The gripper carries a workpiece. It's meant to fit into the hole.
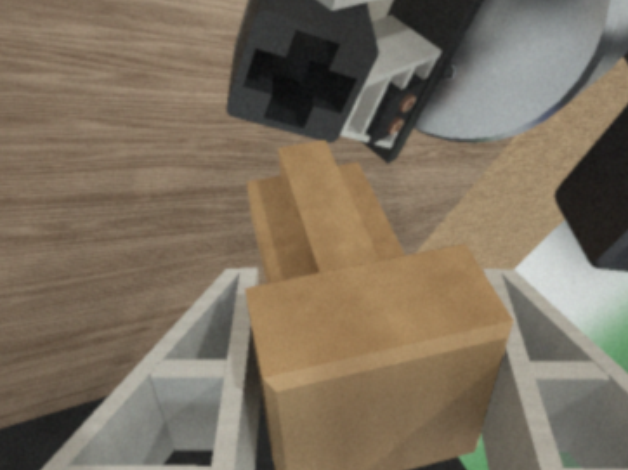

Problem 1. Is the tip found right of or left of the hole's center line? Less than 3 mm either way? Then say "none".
none
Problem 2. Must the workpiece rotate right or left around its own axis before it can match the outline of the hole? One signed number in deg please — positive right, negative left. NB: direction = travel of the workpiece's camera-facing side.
21
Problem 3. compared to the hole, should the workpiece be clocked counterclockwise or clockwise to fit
clockwise
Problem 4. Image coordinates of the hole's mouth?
x=300, y=82
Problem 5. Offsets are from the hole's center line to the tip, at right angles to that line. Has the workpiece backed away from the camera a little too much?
Yes
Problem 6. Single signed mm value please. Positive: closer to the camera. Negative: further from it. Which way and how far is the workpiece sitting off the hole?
-8
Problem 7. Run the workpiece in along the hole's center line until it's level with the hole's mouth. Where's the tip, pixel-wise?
x=301, y=120
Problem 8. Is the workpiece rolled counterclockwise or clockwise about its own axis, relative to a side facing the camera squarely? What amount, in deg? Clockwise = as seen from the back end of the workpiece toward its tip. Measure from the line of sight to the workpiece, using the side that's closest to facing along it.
clockwise, 13°
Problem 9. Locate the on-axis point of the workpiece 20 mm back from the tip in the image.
x=338, y=284
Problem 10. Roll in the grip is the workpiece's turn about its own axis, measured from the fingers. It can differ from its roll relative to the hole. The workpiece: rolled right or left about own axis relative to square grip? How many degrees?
left, 1°
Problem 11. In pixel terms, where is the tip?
x=304, y=189
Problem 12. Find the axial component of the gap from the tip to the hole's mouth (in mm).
18 mm
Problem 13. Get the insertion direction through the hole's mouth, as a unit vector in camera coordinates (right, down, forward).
[-0.04, -0.66, 0.75]
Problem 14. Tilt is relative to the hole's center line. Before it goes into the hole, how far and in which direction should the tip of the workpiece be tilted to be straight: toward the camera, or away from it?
3° toward the camera
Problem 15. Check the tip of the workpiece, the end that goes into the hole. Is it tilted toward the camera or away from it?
Away from it
